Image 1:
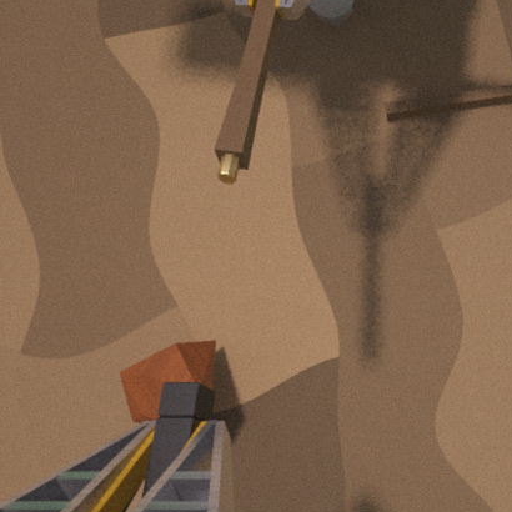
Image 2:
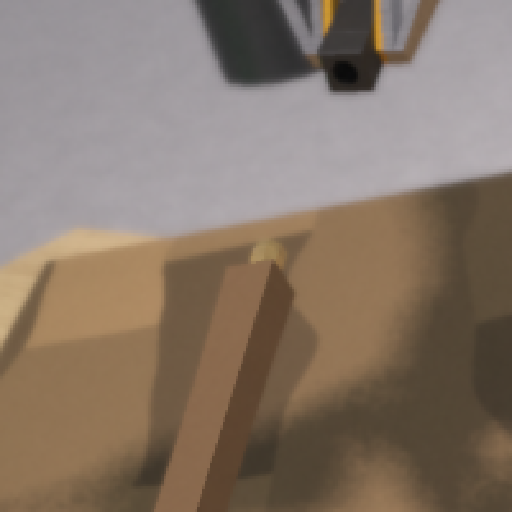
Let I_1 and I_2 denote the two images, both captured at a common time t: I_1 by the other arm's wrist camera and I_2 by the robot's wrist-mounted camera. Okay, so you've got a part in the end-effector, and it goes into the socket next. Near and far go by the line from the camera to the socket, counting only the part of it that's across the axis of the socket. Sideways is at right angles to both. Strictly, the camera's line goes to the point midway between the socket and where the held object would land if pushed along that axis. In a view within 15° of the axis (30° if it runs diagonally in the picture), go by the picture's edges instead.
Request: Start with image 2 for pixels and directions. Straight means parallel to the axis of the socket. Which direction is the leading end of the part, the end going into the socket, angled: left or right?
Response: left

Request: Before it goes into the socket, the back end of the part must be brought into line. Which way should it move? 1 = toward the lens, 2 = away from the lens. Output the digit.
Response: 1
